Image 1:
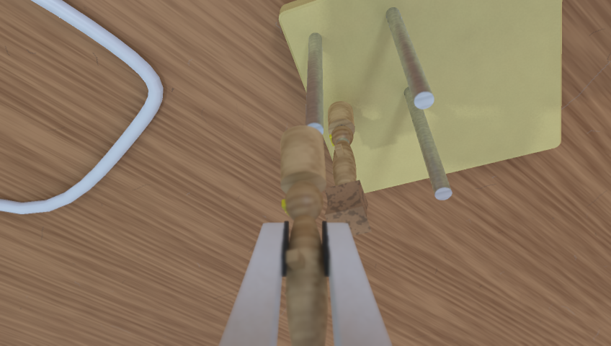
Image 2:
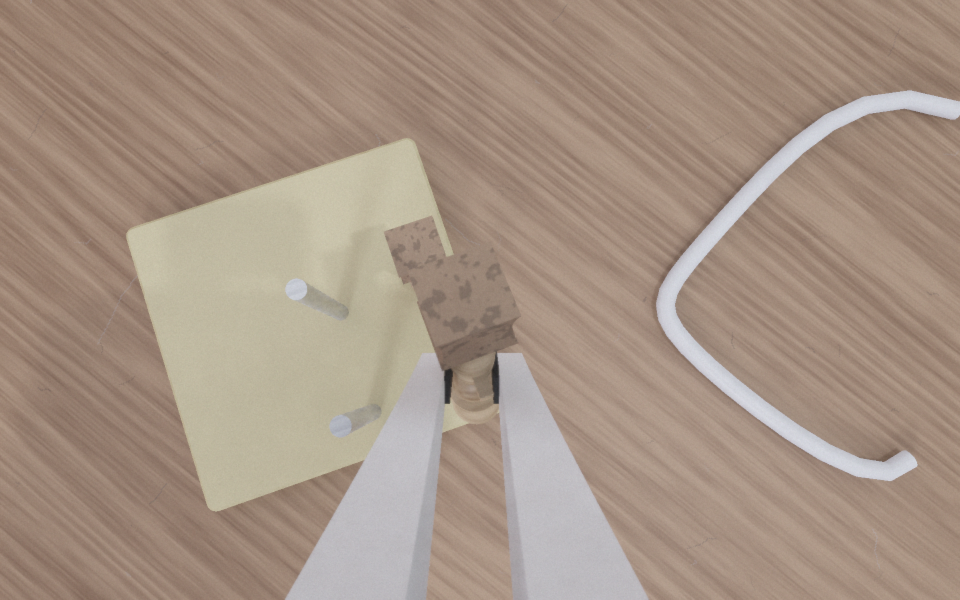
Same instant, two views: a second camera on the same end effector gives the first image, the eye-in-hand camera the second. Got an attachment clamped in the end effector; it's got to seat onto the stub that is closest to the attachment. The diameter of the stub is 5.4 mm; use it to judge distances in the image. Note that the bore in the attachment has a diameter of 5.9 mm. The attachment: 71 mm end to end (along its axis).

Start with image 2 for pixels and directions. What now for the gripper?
Swing the attachment's back end 3 deg right and 14 deg toward the bottom of the picture, pivoting on its leading end. Shift the attachment 3.3 mm left and 3.7 mm toward the top of the picture. Then push it straight on.
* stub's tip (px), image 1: [314, 130]
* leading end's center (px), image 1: [302, 139]
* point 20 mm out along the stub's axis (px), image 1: [313, 174]
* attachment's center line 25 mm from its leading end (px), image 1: [304, 219]
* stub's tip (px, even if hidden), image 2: [462, 383]
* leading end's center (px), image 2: [476, 400]
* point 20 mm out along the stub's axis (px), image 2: [462, 385]
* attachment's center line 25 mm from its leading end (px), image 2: [473, 373]
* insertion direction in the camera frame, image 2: [-0.02, 0.10, 0.99]
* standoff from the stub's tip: 9.7 mm
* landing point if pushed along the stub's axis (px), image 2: [475, 398]
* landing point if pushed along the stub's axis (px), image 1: [302, 119]
